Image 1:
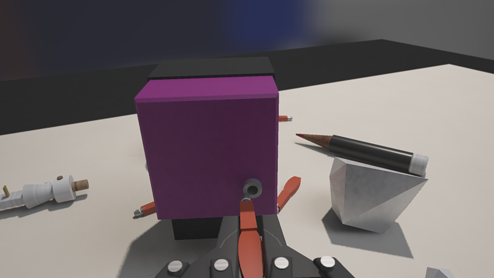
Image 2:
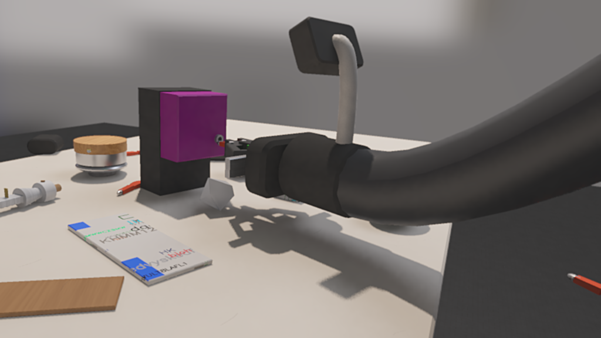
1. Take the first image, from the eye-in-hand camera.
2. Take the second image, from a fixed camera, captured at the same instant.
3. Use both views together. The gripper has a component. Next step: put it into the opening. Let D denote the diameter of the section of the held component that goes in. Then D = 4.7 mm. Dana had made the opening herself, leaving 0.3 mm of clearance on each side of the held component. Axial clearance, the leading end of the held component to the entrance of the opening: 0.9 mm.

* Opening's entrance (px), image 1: x=252, y=190
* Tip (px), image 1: x=245, y=197
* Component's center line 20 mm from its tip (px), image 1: x=248, y=225
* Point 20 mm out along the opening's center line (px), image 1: x=254, y=218
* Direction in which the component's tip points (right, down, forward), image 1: [-0.07, -0.43, 0.90]
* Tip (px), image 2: x=217, y=142
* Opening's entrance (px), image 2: x=219, y=139
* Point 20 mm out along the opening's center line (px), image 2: x=232, y=142
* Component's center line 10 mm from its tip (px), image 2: x=224, y=144
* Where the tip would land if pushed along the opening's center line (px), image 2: x=217, y=142
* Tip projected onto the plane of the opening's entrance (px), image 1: x=245, y=196

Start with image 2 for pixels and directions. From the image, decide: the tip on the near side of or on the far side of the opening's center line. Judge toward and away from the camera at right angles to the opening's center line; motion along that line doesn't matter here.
Near side

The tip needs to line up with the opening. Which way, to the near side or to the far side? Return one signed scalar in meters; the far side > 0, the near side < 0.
0.0024

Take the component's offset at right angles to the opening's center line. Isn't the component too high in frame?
No

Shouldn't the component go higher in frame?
Yes

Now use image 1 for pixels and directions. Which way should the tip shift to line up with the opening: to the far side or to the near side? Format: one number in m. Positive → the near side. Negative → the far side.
0.0032
